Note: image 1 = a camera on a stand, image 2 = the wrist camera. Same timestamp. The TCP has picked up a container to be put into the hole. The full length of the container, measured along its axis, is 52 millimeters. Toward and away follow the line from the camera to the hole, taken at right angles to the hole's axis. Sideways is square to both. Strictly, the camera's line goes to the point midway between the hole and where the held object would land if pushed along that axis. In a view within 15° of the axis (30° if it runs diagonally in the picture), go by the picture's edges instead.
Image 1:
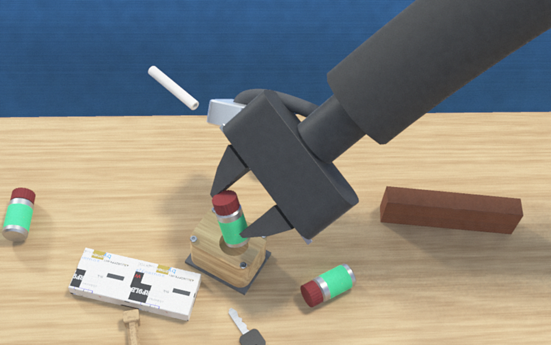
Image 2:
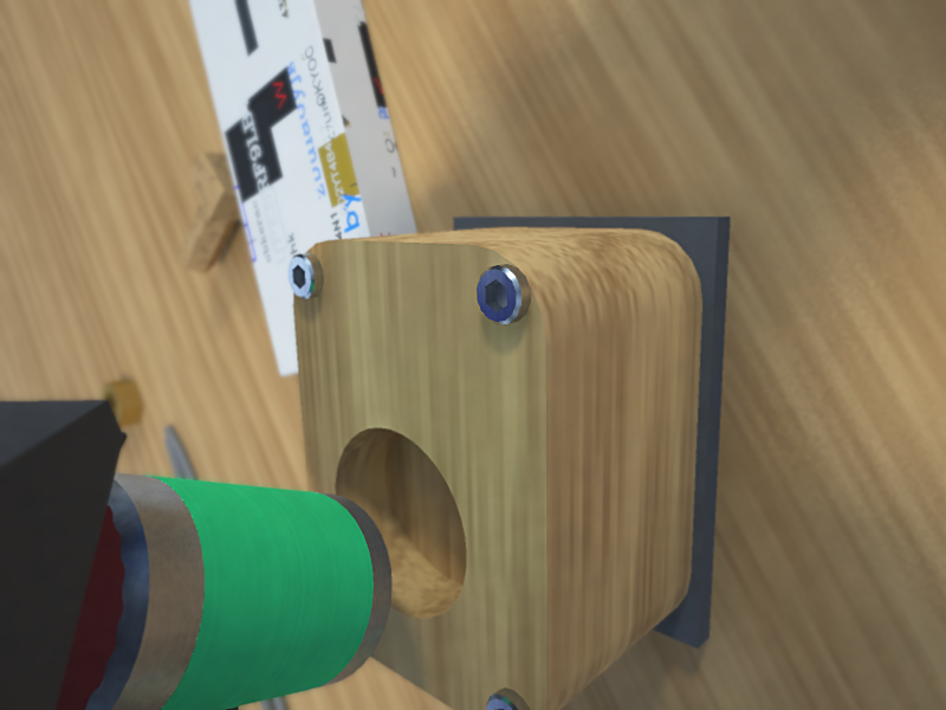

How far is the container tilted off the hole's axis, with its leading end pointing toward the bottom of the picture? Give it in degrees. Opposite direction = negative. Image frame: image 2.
+15
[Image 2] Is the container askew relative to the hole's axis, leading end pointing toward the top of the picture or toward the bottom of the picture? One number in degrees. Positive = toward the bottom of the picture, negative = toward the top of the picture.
+15
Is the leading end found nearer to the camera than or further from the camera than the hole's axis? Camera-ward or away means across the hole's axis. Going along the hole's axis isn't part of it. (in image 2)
further
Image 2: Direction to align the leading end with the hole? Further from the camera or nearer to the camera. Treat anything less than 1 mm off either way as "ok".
nearer
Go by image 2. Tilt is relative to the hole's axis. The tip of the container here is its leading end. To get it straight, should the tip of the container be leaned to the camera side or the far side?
Lean it 22° to the camera side.
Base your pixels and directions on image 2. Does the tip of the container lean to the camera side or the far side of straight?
It leans to the far side, by 22°.
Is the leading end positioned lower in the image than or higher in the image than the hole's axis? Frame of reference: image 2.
lower
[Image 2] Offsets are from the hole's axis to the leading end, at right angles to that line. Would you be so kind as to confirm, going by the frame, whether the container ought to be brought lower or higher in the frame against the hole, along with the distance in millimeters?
Higher, 4.0 mm
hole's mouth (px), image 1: (234, 242)
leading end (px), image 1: (238, 240)
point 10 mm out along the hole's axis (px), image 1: (234, 237)
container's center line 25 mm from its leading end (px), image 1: (231, 220)
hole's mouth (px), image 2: (395, 523)
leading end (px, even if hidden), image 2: (327, 586)
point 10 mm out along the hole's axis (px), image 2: (340, 548)
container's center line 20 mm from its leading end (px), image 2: (212, 592)
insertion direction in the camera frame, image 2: [0.68, -0.17, 0.71]
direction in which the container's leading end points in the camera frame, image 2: [0.50, 0.23, 0.83]
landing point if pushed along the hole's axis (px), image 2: (390, 555)
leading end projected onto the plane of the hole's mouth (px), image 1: (238, 246)
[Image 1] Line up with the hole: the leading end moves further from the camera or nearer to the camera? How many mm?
3.9 mm further
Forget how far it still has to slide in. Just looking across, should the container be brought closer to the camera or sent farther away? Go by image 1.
farther away
